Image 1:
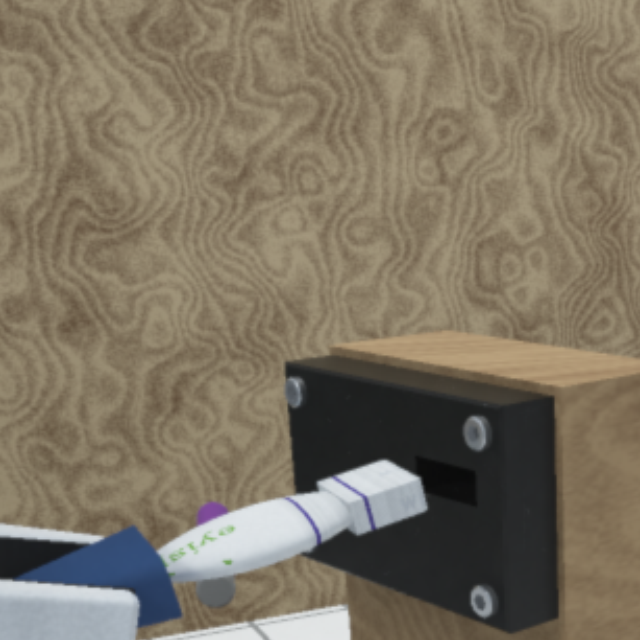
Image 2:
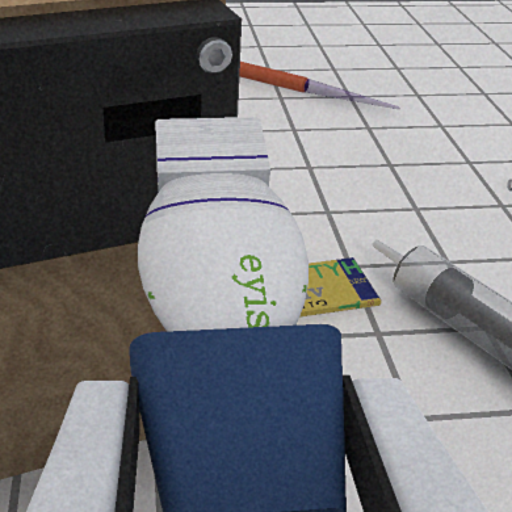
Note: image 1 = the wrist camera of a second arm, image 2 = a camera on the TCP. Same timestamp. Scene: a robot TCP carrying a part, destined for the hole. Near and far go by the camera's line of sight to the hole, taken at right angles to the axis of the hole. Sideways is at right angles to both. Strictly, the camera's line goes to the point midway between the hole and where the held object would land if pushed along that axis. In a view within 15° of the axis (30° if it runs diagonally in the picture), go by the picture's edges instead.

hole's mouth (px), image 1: (445, 480)
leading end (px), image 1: (406, 484)
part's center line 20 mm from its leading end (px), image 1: (298, 521)
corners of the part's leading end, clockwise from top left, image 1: (386, 460), (419, 478), (427, 508), (394, 489)
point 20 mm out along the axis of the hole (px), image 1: (355, 501)
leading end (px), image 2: (207, 131)
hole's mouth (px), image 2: (153, 118)
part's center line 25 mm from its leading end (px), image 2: (221, 242)
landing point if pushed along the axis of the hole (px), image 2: (181, 100)
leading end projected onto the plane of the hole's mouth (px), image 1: (462, 471)
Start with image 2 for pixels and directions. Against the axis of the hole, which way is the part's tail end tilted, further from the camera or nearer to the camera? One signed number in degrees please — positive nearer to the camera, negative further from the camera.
-1
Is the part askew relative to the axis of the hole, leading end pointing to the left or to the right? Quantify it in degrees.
right, 19°
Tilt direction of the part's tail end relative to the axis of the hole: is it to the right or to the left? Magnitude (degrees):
left, 19°
